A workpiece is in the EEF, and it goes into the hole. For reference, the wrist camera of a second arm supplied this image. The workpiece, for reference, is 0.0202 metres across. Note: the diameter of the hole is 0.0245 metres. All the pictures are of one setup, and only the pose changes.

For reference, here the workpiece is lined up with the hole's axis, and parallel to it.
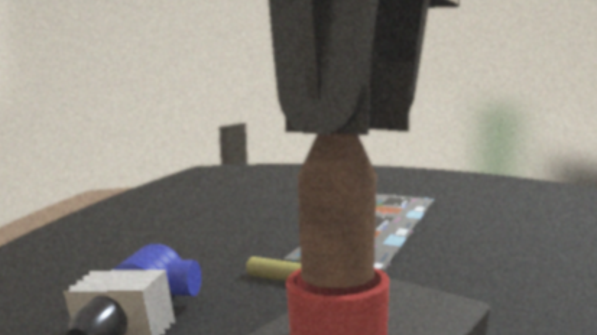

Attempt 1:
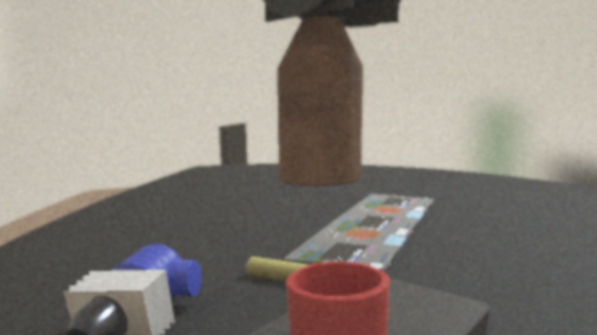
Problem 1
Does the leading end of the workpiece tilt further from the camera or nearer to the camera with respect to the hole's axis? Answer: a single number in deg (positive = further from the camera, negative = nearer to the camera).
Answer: 0
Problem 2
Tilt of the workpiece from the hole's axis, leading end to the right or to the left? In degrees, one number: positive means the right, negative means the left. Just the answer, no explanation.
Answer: 0
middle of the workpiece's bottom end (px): [320, 179]
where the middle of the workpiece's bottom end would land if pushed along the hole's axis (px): [322, 285]

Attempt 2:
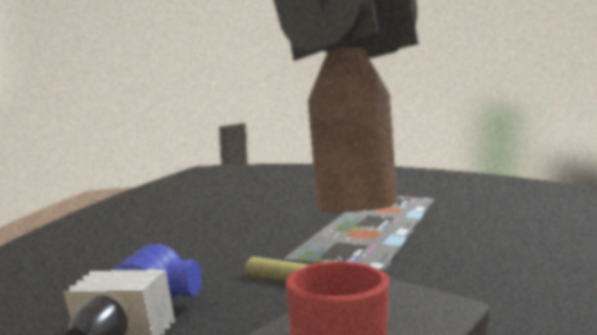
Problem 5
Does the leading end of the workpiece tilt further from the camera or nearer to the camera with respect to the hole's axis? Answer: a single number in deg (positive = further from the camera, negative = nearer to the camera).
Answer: -5
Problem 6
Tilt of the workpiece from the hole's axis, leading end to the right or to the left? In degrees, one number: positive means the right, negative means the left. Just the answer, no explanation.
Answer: 5
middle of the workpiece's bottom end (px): [357, 206]
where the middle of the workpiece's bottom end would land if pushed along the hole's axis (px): [356, 283]

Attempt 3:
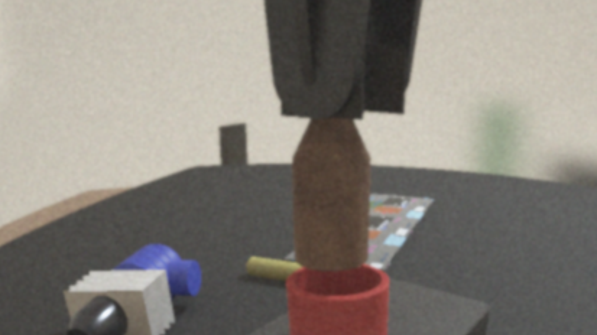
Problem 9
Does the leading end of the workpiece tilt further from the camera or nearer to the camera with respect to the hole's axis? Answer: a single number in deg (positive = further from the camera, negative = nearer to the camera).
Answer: 0
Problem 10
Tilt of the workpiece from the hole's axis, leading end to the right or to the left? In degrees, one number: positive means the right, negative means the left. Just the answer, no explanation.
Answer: 0
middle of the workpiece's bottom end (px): [331, 258]
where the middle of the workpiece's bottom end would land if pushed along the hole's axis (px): [331, 276]

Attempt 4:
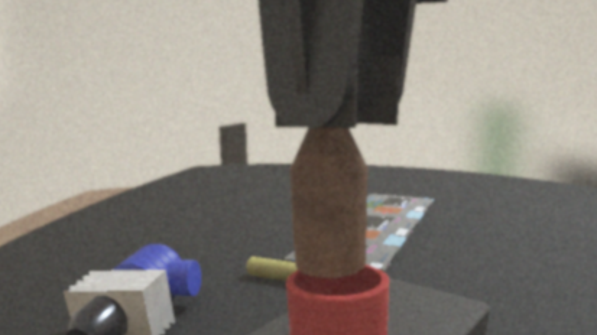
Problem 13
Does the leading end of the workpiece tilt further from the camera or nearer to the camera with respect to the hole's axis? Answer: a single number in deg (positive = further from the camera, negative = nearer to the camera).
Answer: 4
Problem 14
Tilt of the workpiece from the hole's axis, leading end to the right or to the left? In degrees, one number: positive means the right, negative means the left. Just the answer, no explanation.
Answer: 1
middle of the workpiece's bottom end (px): [330, 263]
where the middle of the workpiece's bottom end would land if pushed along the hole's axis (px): [330, 271]

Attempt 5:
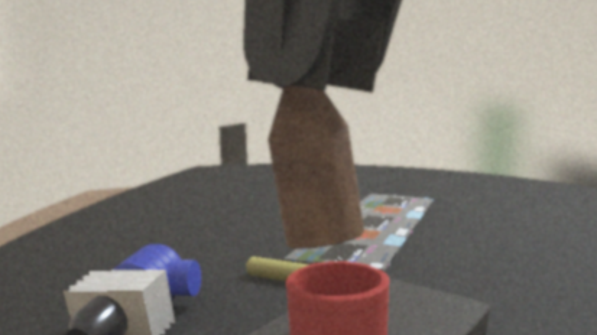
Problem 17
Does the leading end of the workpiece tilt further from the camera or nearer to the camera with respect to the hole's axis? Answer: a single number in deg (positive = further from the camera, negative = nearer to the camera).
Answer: -6
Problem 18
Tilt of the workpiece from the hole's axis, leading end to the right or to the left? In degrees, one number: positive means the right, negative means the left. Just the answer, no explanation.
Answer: 9
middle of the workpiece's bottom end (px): [325, 238]
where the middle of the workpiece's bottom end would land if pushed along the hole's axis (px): [326, 284]

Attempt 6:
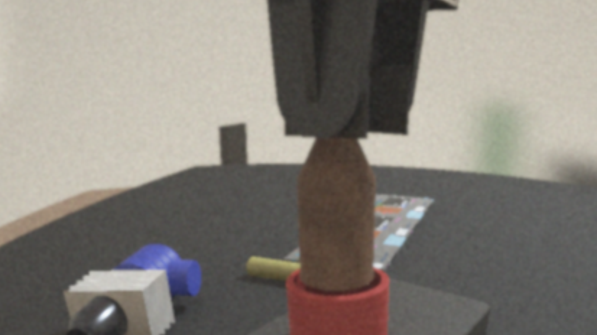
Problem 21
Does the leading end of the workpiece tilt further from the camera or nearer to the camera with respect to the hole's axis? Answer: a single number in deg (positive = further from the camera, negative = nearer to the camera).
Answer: 0
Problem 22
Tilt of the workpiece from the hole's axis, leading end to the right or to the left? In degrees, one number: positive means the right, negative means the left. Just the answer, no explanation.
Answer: 0
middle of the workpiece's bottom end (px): [336, 277]
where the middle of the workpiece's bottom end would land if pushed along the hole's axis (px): [336, 277]

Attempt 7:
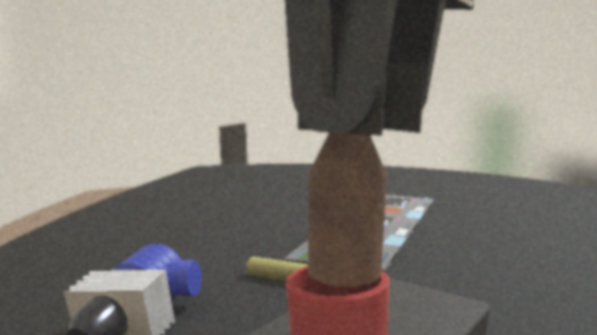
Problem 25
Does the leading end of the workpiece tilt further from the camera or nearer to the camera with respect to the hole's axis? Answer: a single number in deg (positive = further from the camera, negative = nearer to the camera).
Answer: 1
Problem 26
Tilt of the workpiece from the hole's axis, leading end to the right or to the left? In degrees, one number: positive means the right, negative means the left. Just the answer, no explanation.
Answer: -1
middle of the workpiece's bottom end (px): [344, 272]
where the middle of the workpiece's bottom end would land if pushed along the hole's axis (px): [344, 277]
